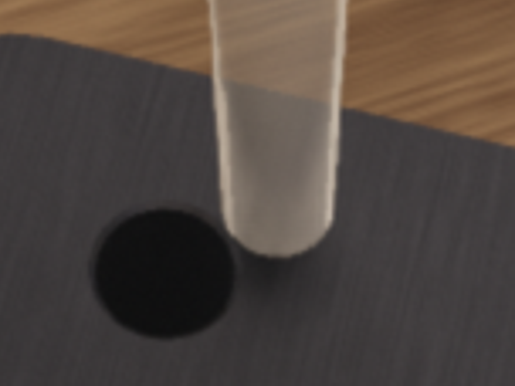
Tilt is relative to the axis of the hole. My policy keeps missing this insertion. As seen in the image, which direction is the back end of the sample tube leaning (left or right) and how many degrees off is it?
Left, 4 degrees
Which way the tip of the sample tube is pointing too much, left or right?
It points too much to the right.
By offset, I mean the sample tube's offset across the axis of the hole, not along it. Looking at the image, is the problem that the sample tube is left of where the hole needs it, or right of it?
It's right of it.
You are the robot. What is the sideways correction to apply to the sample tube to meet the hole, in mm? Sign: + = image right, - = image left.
-11.3 mm
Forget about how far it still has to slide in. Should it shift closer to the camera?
Yes
